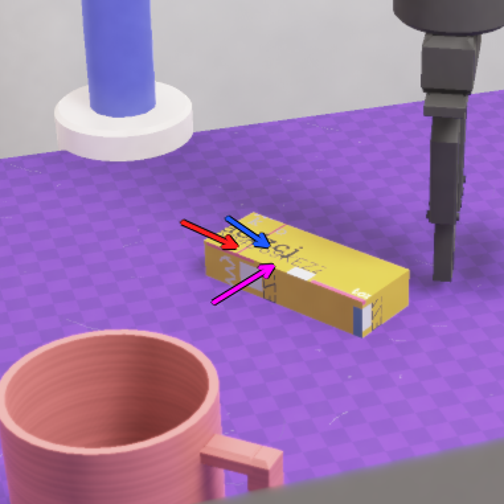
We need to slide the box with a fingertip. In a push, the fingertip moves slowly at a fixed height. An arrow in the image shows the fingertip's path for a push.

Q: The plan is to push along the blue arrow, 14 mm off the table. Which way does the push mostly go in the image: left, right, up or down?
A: right

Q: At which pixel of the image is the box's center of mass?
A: (305, 272)

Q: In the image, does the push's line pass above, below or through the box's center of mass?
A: Through it

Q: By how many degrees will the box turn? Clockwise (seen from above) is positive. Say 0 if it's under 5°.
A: 0
